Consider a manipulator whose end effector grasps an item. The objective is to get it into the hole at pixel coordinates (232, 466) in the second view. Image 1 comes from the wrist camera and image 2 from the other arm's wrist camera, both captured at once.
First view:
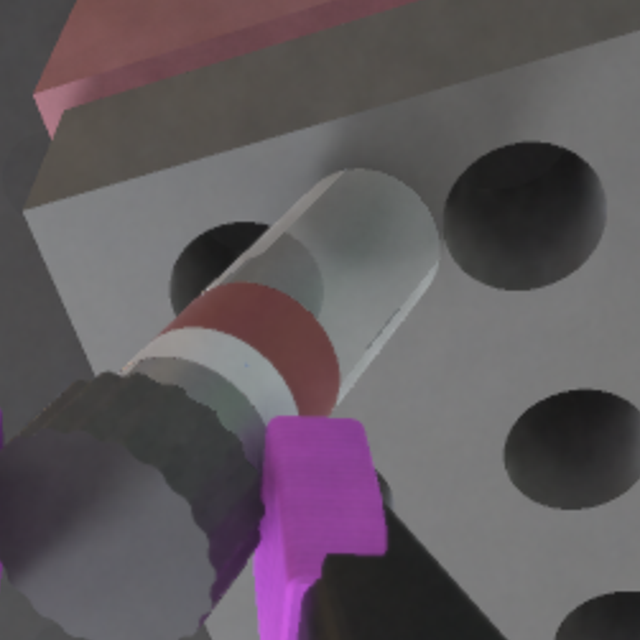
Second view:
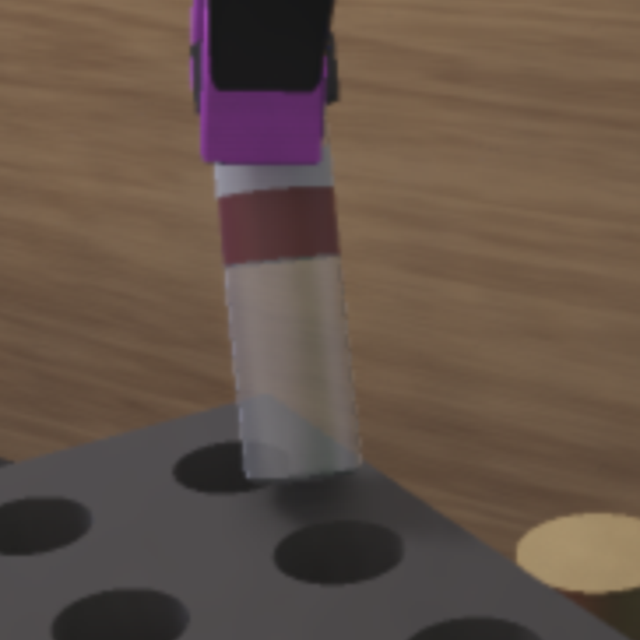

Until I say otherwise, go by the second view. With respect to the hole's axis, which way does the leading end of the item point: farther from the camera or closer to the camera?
closer
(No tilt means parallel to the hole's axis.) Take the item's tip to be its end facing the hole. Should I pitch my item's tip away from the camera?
Yes.
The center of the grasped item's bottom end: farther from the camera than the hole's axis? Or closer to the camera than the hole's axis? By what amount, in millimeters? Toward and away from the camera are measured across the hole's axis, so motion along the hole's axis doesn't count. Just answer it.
15.2 mm closer
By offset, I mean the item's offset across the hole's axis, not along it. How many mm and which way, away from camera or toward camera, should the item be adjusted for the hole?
15.2 mm away from the camera.
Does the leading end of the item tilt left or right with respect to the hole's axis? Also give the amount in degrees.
1° right
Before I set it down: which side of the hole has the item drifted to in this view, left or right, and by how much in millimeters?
Right, 12.8 millimeters
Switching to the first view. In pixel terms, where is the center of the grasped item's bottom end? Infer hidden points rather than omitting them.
[369, 239]
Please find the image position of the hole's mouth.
[246, 292]
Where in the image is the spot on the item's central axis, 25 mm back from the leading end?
[298, 318]
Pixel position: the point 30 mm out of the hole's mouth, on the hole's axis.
[233, 406]
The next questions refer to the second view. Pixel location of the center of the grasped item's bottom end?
[304, 476]
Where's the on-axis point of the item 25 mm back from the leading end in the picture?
[289, 333]
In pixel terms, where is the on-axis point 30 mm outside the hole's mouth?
[216, 313]
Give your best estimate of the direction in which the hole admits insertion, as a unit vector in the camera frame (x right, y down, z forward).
[0.02, 0.95, 0.32]
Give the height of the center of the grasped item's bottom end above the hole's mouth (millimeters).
4.3
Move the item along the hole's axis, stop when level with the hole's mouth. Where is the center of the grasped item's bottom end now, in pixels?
[306, 498]
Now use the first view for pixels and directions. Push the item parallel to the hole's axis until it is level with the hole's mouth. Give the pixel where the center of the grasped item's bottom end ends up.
[368, 225]
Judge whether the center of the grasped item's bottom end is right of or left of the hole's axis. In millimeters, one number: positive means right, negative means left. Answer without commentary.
16.5
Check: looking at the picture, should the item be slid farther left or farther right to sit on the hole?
Farther left
